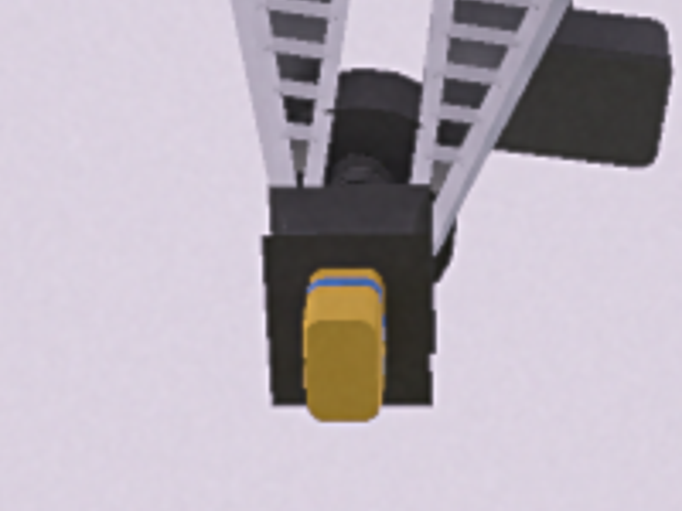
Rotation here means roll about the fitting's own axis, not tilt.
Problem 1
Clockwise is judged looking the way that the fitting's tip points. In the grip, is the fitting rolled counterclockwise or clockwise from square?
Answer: Clockwise
